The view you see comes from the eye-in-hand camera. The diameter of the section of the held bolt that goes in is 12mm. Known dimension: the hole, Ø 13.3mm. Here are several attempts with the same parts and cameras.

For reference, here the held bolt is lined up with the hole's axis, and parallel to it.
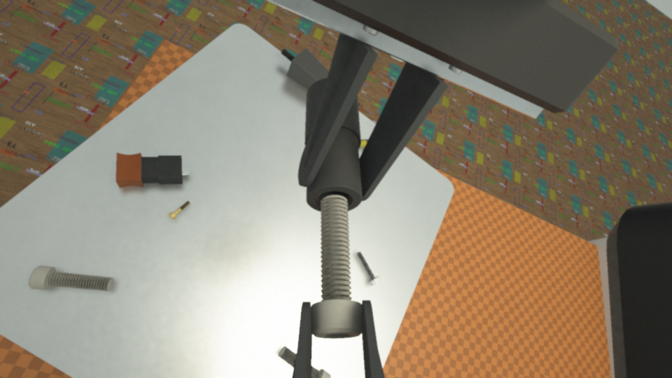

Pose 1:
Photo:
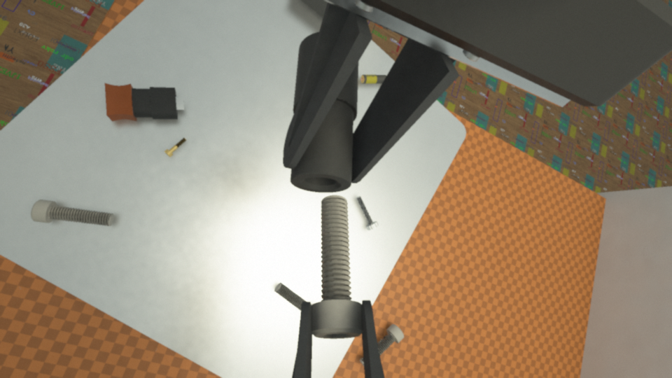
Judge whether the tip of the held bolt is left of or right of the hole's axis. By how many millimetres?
6.0 mm right
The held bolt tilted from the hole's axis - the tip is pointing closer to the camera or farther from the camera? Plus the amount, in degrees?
14 degrees farther

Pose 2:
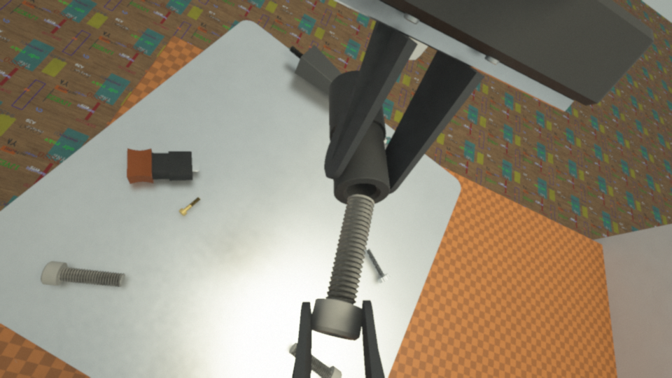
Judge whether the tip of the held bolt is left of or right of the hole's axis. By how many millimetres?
0.5 mm left
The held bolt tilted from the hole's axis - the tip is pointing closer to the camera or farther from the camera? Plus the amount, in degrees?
2 degrees closer

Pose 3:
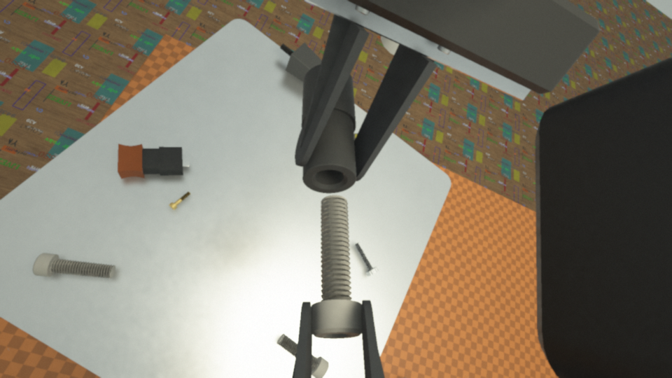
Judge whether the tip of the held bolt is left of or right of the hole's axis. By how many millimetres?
1.9 mm right
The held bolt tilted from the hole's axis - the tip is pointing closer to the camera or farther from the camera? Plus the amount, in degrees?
0 degrees

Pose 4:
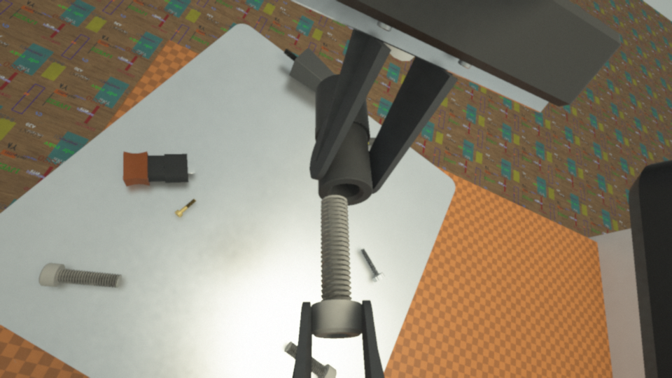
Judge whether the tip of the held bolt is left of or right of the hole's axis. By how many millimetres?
5.2 mm left
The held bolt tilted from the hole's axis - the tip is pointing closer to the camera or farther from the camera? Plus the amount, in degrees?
0 degrees

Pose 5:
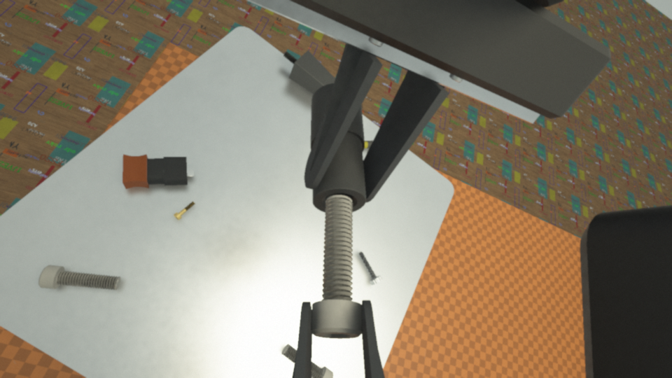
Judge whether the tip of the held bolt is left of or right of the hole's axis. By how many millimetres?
0.1 mm left
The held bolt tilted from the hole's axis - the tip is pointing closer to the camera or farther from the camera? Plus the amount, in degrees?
0 degrees

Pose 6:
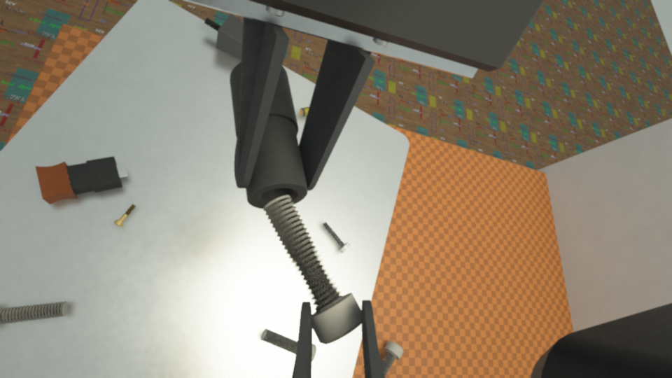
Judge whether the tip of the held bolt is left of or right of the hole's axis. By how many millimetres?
1.0 mm left
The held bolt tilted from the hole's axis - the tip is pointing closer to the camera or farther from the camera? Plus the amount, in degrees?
9 degrees closer

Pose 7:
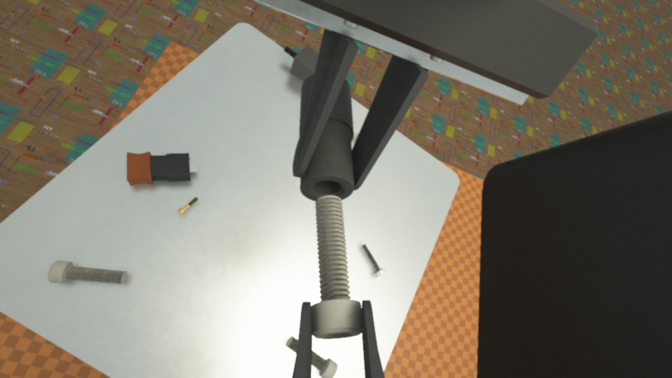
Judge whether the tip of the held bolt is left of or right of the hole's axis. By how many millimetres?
0.6 mm right
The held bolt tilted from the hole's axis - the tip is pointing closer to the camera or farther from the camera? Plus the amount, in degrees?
1 degree farther
